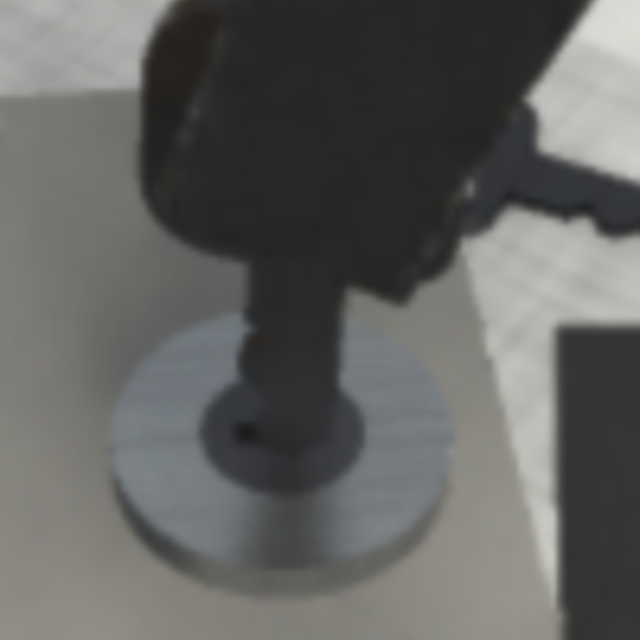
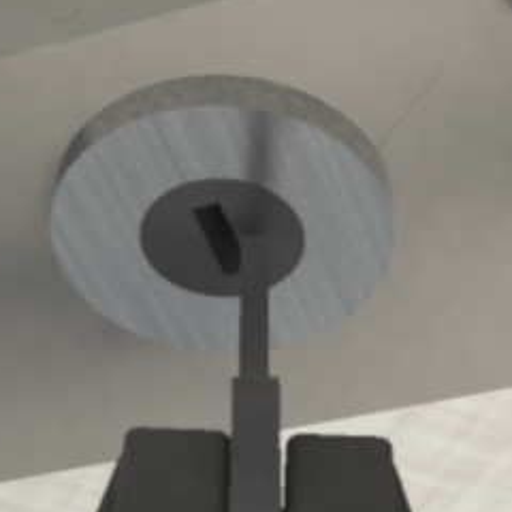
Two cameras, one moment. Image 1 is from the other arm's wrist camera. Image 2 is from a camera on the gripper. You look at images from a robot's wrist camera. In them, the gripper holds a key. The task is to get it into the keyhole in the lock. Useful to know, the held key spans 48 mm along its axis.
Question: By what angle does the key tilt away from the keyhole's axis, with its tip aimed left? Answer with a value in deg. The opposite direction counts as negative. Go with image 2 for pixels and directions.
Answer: 1
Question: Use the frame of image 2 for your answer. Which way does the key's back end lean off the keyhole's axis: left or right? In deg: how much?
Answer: Right, 1°
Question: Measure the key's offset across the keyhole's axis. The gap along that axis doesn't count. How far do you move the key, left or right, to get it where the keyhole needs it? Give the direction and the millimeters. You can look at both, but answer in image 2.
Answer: 2.7 mm left
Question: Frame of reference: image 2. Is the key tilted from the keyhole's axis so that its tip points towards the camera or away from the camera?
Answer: Away
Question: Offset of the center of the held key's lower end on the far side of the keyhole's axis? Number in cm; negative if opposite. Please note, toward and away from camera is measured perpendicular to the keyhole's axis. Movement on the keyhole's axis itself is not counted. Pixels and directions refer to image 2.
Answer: -0.07
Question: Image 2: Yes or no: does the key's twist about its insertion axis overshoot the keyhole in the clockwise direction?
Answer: Yes
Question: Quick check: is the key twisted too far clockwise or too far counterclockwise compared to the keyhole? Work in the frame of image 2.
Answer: clockwise
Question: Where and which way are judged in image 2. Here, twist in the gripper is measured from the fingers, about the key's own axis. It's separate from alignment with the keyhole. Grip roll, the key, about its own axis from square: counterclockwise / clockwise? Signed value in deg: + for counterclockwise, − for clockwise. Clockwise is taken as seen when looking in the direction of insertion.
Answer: 0
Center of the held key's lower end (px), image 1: (282, 443)
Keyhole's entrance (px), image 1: (282, 431)
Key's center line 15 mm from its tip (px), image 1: (292, 323)
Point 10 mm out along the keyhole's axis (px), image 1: (284, 349)
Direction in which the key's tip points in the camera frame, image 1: [-0.09, 0.77, 0.64]
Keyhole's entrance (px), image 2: (222, 240)
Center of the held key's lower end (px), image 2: (253, 249)
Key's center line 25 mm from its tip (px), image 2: (252, 478)
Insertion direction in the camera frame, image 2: [0.04, -0.77, 0.63]
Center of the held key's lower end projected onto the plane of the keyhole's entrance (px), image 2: (254, 236)
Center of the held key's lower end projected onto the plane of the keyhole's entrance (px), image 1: (281, 456)
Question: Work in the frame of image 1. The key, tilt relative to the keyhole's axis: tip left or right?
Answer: Left
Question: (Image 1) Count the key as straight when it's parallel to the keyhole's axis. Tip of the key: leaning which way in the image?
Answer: Left
